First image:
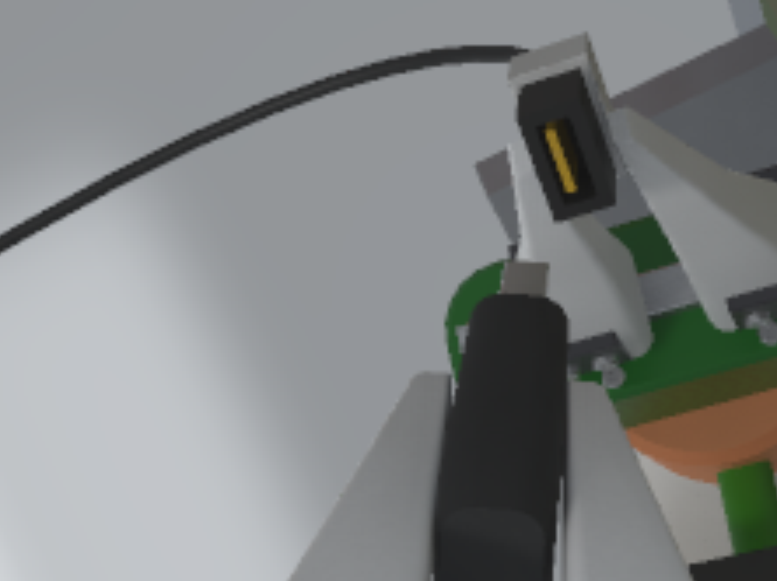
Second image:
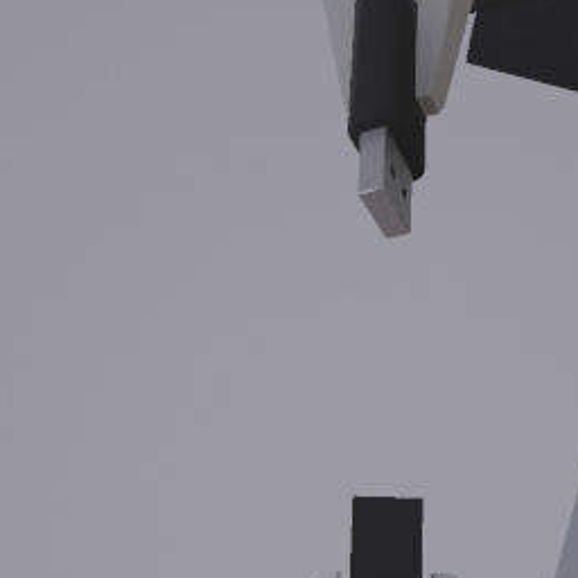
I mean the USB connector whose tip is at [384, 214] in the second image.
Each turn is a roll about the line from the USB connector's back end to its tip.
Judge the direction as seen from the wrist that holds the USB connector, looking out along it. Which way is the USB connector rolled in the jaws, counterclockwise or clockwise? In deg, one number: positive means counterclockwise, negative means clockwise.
-0.1
